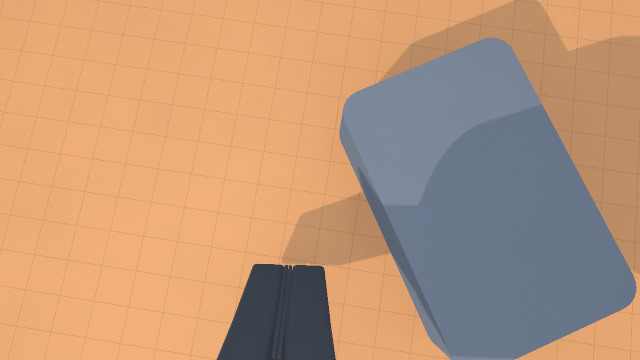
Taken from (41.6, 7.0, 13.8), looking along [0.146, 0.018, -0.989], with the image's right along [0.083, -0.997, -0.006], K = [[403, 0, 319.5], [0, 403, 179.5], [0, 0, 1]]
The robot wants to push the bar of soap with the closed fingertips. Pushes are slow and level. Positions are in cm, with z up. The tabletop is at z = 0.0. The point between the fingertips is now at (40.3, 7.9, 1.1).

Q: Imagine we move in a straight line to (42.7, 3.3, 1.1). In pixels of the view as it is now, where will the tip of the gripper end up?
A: (441, 212)

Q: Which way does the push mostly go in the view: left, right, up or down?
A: right

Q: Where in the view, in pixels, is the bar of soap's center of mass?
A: (468, 200)

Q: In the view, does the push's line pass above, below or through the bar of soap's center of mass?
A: Through it

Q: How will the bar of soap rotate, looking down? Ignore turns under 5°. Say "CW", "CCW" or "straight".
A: straight
